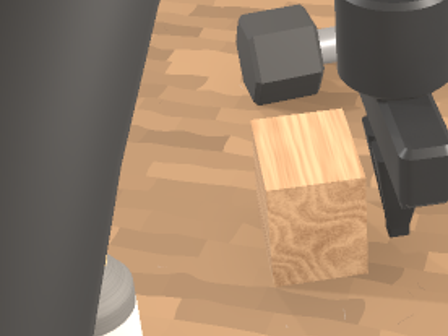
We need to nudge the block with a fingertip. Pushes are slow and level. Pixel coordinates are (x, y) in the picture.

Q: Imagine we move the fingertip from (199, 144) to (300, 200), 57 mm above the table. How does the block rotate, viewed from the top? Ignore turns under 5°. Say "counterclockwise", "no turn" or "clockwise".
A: counterclockwise
